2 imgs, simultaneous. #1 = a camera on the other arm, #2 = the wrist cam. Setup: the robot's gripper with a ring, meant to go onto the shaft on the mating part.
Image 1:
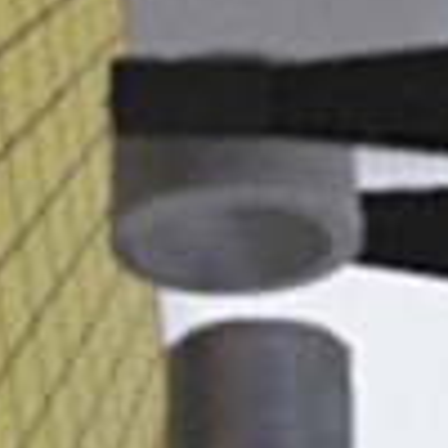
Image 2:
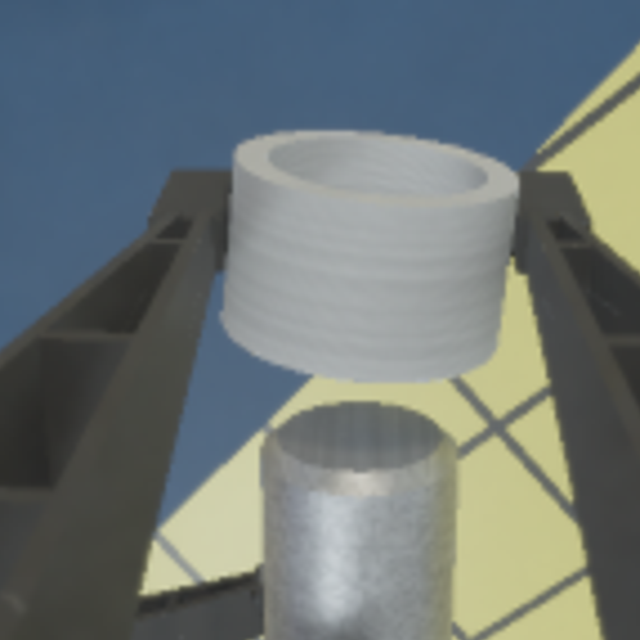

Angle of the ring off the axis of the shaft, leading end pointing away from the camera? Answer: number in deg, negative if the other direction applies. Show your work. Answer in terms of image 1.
Leading end at x=234, y=248
10 mm back along its center line: x=233, y=178
If it were straight, that would be at x=234, y=175
The difference has a component of 2.9 px farther from the camera
At about 3.07 px/mm, that's 2.9 / 3.07 = 0.9 mm
Its tail end leans asin(0.9 / 10) = 5° that way, so its leading end points closer to the camera
Answer: -5
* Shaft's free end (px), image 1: x=259, y=338
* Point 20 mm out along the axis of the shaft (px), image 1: x=257, y=188
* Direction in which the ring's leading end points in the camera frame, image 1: [0.01, 0.95, -0.30]
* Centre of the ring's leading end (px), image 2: x=360, y=329
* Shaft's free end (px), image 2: x=359, y=434
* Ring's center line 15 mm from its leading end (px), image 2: x=373, y=203
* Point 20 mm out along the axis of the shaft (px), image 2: x=360, y=270
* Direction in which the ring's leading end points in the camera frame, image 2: [-0.09, 0.97, 0.22]
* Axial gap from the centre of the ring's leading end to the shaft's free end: 11.9 mm
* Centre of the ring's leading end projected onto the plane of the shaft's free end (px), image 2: x=359, y=423
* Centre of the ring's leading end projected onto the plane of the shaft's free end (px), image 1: x=234, y=338
